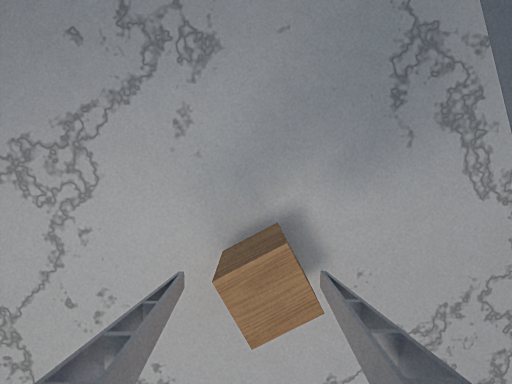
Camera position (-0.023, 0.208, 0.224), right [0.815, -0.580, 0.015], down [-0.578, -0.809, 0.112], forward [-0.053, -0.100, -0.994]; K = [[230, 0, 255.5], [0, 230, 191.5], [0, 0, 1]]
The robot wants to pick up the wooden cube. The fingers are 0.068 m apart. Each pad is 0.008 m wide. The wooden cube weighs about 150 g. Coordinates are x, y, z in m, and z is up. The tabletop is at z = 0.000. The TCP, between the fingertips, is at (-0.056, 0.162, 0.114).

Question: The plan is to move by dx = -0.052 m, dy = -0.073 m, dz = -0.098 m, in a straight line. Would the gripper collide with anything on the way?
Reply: Yes

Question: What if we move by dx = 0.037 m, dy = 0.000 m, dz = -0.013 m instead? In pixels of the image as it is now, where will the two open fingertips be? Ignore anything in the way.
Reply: (245, 230) and (368, 229)

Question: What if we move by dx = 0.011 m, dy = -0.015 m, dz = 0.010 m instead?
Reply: (217, 302) and (363, 301)

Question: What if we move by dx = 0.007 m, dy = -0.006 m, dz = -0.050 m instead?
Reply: (218, 245) and (312, 245)

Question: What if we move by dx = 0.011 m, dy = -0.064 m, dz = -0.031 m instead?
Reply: (271, 322) and (373, 321)

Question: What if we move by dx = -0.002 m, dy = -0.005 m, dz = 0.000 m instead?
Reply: (186, 289) and (321, 288)

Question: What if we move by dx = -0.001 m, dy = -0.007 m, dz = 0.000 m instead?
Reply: (190, 291) and (325, 290)

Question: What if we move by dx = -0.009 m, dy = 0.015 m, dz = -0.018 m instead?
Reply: (165, 252) and (283, 251)
